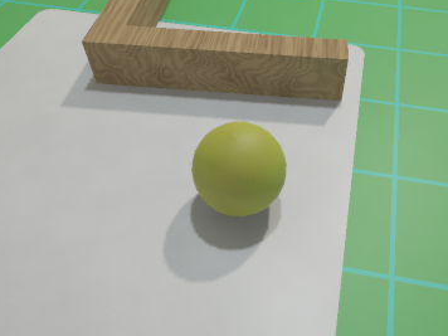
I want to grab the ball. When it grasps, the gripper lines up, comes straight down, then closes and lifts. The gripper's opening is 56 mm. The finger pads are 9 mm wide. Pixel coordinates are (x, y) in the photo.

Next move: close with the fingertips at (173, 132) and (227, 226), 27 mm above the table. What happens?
It slips out as the fingers close.
